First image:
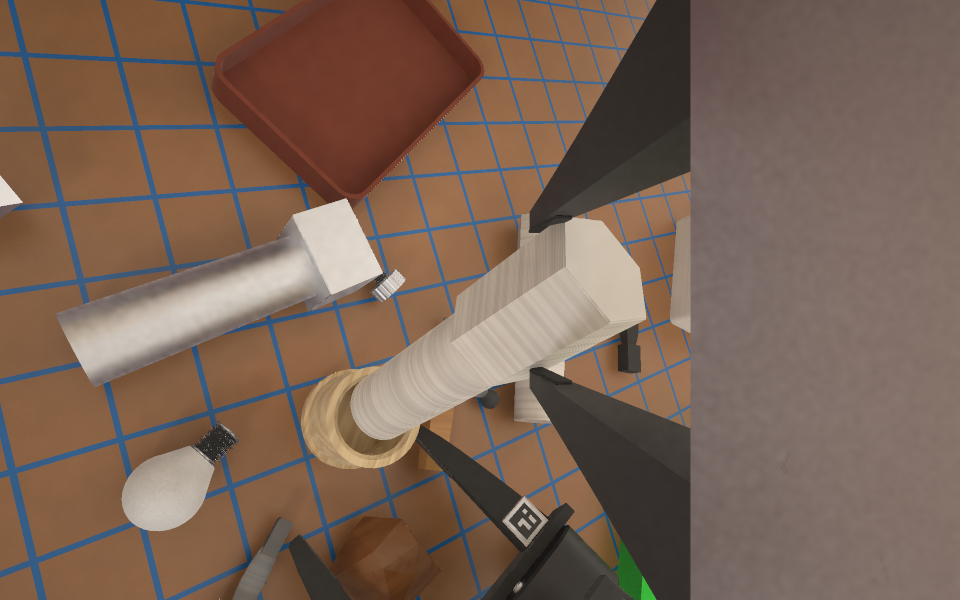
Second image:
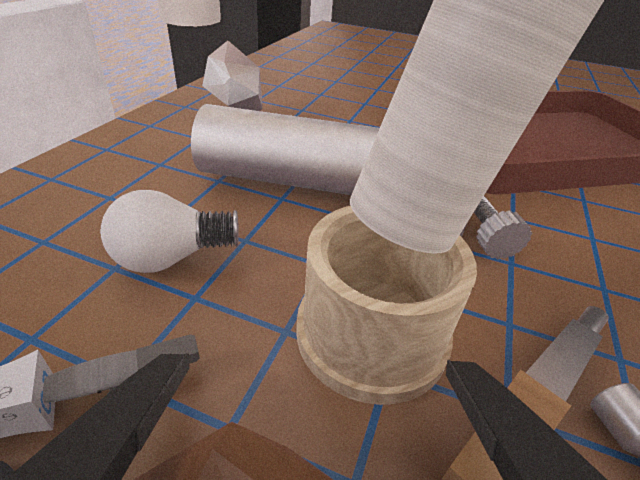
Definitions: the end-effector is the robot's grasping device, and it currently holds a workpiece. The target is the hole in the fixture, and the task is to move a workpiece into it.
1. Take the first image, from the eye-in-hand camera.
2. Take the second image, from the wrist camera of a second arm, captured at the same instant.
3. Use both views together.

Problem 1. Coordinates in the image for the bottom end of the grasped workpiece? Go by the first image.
[381, 407]

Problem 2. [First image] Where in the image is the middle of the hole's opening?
[376, 416]

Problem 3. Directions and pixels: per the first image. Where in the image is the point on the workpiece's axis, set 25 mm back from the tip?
[410, 389]

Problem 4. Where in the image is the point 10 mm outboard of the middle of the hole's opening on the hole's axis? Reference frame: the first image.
[384, 415]

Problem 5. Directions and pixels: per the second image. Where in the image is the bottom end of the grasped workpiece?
[401, 218]

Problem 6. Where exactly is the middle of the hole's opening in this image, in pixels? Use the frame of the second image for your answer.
[391, 250]

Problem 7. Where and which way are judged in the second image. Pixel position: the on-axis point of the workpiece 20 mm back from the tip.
[436, 150]

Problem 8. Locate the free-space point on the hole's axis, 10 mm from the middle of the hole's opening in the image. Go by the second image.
[398, 221]

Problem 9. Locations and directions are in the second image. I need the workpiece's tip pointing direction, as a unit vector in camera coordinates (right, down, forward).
[-0.32, 0.80, 0.51]

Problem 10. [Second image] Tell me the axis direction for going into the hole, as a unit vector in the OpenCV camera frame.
[-0.07, 0.77, 0.63]

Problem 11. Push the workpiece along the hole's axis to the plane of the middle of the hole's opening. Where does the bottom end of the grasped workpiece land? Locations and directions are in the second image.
[395, 242]

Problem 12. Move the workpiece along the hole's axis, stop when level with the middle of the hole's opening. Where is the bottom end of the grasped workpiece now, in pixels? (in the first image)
[374, 407]

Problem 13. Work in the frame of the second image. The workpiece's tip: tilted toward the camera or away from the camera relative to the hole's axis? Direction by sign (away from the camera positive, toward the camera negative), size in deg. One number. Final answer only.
-11

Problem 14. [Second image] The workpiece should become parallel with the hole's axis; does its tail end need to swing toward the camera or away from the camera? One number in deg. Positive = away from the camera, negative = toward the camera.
-11

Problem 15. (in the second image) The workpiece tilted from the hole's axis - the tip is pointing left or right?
Left

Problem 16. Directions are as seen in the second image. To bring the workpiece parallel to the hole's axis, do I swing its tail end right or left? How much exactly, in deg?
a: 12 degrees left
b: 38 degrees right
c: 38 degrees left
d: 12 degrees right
a

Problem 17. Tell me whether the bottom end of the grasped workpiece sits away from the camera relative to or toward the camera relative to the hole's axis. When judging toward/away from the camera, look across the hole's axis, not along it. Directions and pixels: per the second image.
Away

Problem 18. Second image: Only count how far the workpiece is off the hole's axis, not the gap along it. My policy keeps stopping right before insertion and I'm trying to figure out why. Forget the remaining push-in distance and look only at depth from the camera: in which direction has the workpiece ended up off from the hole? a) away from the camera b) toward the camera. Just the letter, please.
a

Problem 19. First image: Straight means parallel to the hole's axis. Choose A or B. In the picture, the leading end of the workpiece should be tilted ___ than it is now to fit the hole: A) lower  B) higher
B
